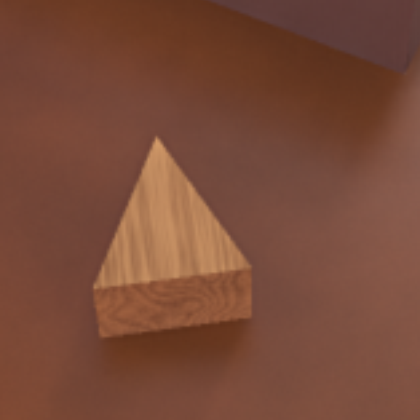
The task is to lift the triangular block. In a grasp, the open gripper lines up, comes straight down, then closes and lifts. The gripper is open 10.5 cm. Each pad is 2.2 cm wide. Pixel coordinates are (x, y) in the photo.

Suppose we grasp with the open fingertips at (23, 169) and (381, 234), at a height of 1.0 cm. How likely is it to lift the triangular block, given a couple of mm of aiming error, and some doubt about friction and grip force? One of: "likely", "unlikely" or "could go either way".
likely
